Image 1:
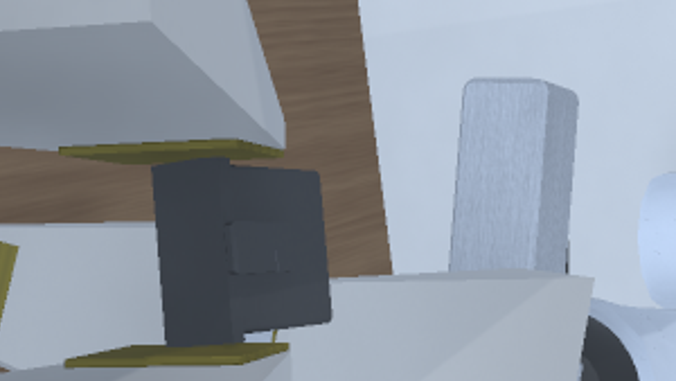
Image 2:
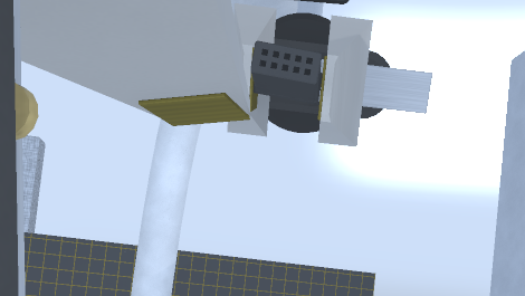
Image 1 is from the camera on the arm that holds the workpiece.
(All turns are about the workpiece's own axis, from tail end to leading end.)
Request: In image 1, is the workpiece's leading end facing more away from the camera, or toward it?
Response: away

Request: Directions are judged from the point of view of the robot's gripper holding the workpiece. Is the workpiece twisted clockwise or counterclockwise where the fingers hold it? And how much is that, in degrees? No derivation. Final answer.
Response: counterclockwise, 4°
